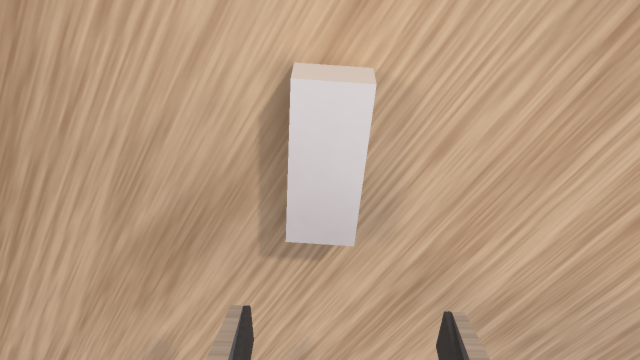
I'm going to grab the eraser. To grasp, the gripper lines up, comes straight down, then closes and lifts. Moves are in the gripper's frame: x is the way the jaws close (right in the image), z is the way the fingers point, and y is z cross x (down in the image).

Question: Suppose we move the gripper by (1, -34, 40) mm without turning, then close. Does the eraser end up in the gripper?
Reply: Yes
